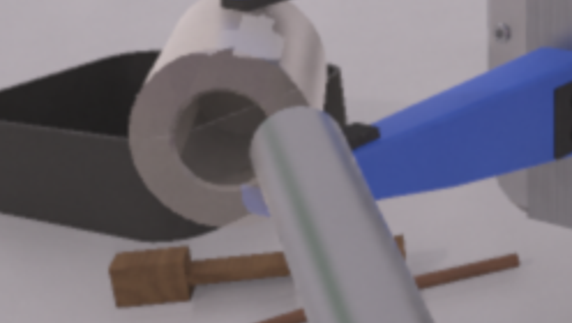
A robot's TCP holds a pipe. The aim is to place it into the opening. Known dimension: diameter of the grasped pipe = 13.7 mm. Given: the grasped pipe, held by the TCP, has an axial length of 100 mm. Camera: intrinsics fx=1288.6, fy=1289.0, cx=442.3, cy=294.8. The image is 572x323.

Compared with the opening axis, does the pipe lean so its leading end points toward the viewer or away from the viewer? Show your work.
Leading end at (297, 149)
30 mm back along its center line: (345, 262)
If it were straight, that would be at (284, 231)
The difference has a component of 20.6 px away from the viewer
At about 7.36 px/mm, that's 20.6 / 7.36 = 2.8 mm
Its back end leans asin(2.8 / 30) = 5° that way, so its leading end points toward the viewer
So: Toward
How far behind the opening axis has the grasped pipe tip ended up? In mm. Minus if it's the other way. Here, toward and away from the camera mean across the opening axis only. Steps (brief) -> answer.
Leading end at (297, 149), opening at (224, 141)
Gap along the axis ≈ 15.7 mm
Pushed straight in, it lands at (302, 115)
Its miss has a component of 44.0 px toward the viewer
Scale that way ≈ 6.11 px/mm
Offset = 44.0 / 6.11 = 7.2 mm
So: -7.2
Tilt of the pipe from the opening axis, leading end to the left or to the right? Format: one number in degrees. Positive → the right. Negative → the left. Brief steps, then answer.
Leading end at (297, 149)
30 mm back along its center line: (345, 262)
If it were straight, that would be at (284, 231)
The difference has a component of 66.8 px to the right
At about 8.06 px/mm, that's 66.8 / 8.06 = 8.3 mm
Its back end leans asin(8.3 / 30) = 16° that way, so its leading end points to the left
So: -16
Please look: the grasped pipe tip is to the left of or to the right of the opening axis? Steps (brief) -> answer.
Leading end at (297, 149), opening at (224, 141)
Gap along the axis ≈ 15.7 mm
Pushed straight in, it lands at (302, 115)
Its miss has a component of 70.7 px to the right
Scale that way ≈ 6.52 px/mm
Offset = 70.7 / 6.52 = 10.8 mm
So: Right
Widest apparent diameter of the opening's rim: 102 px
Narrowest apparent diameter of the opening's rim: 93 px
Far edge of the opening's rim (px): (214, 186)
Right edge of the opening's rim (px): (273, 153)
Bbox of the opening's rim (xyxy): [173, 92, 274, 187]
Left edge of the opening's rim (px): (174, 128)
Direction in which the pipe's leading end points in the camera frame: [-0.29, -0.56, 0.78]
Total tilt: 17 degrees
